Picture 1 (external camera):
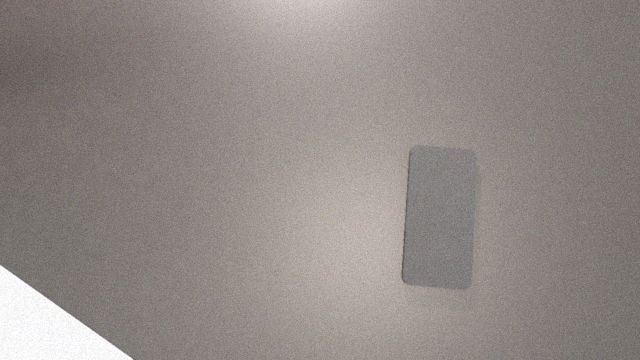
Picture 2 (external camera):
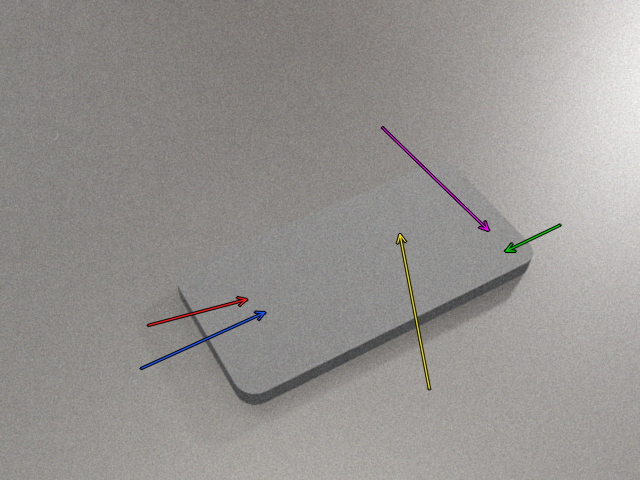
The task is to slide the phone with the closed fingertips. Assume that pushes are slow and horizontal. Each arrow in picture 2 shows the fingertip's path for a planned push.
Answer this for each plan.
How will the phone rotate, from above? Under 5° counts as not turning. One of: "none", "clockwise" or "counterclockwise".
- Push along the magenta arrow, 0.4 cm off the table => clockwise
